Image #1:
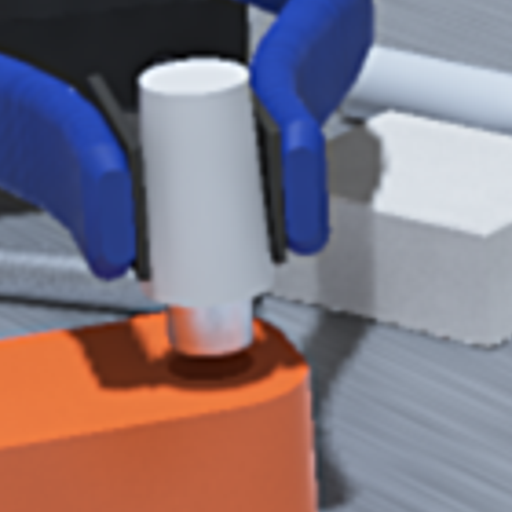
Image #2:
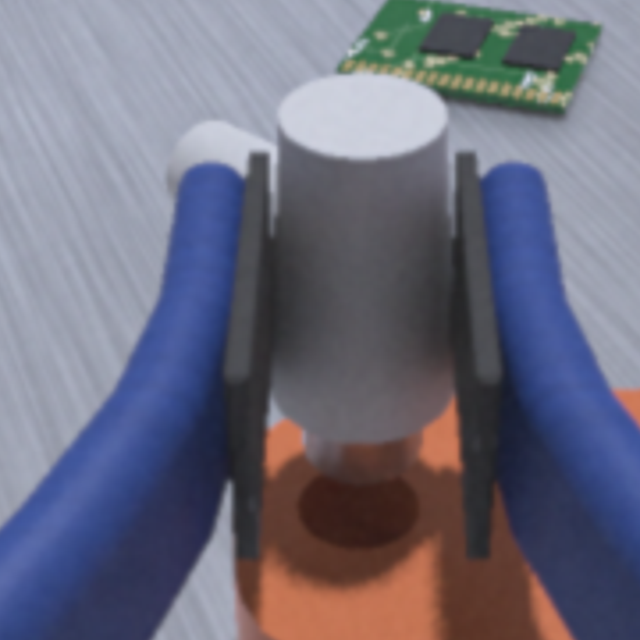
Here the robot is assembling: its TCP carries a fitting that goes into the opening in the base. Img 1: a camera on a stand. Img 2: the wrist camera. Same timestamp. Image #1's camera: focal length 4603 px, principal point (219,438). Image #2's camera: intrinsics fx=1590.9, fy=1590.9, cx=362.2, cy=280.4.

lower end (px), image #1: (210,340)
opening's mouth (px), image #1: (210,364)
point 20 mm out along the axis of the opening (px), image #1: (200,214)
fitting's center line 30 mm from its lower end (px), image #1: (196,110)
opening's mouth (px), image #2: (358,506)
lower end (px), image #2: (362,445)
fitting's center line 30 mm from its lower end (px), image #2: (362,161)
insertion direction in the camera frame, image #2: [-0.01, 0.82, 0.57]
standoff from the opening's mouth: 4.4 mm
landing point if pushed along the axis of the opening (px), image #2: (362,482)
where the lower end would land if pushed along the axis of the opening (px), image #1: (213,373)
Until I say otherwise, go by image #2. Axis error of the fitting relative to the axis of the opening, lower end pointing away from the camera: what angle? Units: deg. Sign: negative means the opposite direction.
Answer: 1
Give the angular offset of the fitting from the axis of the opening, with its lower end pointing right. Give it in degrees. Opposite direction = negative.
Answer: 0
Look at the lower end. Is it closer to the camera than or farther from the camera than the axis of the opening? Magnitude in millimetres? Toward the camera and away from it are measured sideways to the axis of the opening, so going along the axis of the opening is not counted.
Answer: farther, 3.1 mm
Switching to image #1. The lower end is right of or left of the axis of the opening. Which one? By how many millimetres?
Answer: right, 0.2 mm
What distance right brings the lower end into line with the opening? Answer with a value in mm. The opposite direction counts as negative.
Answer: -0.2
